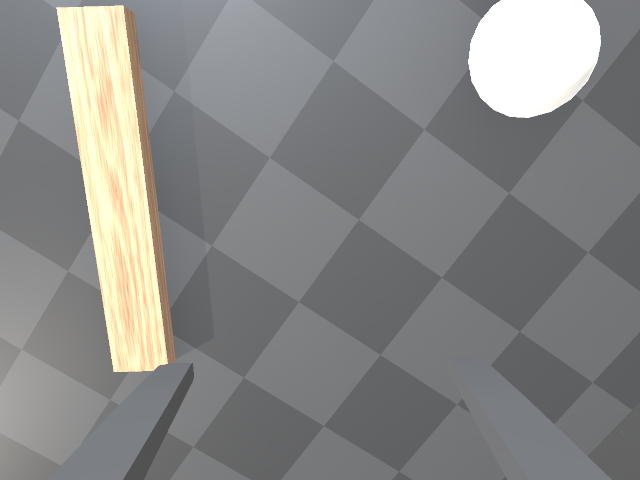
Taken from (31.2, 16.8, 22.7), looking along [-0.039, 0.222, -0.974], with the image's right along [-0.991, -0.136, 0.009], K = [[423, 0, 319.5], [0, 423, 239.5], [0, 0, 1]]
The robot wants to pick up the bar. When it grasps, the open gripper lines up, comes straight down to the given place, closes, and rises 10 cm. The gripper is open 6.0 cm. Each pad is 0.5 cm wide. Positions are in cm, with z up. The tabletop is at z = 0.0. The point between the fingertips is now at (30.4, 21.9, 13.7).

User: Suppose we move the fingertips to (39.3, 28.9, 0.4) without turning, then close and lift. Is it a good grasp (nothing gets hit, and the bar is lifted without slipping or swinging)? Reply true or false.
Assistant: true

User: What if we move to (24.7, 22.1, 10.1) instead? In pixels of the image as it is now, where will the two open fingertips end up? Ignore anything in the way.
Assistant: (400, 336) and (584, 332)

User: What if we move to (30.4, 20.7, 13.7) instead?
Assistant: (197, 323) and (459, 317)

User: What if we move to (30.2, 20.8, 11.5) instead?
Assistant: (226, 292) and (440, 288)

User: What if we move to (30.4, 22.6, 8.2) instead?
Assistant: (235, 307) and (399, 304)

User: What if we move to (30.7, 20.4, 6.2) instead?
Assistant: (243, 237) and (392, 234)

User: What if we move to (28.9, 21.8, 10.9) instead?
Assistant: (272, 323) and (471, 318)
